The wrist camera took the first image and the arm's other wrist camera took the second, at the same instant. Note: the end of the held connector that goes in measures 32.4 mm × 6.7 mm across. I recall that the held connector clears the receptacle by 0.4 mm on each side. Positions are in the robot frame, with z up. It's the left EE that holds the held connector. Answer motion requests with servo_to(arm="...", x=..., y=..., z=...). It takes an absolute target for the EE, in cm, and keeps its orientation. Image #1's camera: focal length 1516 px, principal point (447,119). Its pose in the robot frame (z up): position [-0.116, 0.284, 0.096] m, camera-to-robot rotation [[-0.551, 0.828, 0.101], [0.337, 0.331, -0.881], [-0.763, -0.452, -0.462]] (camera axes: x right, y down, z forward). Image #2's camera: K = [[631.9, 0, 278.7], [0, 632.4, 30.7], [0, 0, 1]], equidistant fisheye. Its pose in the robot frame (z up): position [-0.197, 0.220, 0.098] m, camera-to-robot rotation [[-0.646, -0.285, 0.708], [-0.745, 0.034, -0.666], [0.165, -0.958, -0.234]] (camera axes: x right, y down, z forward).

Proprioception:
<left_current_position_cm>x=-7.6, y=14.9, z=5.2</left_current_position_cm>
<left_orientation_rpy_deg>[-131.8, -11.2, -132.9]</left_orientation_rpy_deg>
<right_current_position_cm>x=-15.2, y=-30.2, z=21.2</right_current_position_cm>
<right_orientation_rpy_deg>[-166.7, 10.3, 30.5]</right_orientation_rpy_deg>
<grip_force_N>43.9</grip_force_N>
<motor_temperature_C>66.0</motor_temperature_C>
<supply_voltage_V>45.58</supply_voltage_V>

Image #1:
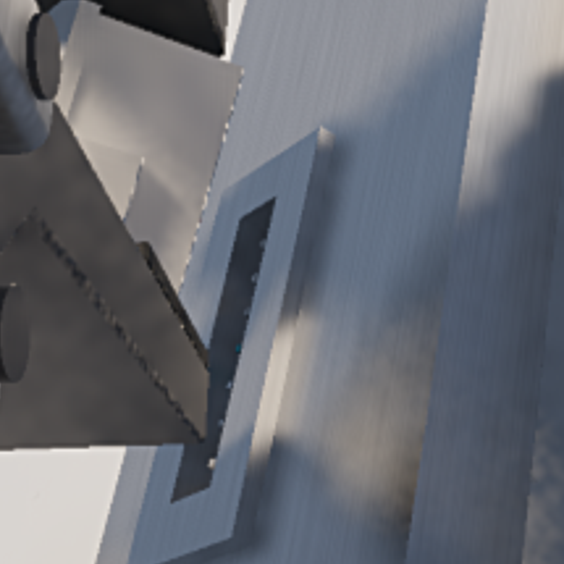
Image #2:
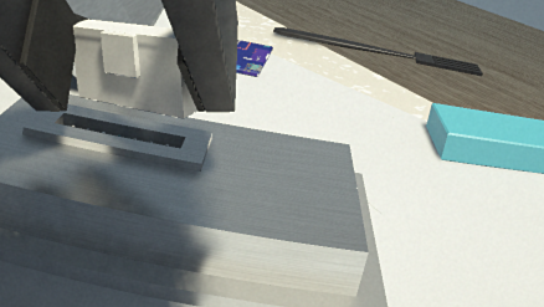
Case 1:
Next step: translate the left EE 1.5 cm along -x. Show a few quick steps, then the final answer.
Now at x=-7.6, y=14.9, z=5.2
Move by x=-1.5, y=0.0, z=0.0
x: -7.6 - 1.5 = -9.1
y: 14.9 + 0.0 = 14.9
z: 5.2 + 0.0 = 5.2
Final answer: servo_to(arm="left", x=-9.1, y=14.9, z=5.2)

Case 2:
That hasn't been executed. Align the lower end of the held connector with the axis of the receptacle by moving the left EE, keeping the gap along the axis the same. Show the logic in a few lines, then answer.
Now at x=-7.6, y=14.9, z=5.2
Move by x=0.9, y=-0.1, z=0.0
x: -7.6 + 0.9 = -6.7
y: 14.9 - 0.1 = 14.8
z: 5.2 + 0.0 = 5.2
Final answer: servo_to(arm="left", x=-6.7, y=14.8, z=5.2)
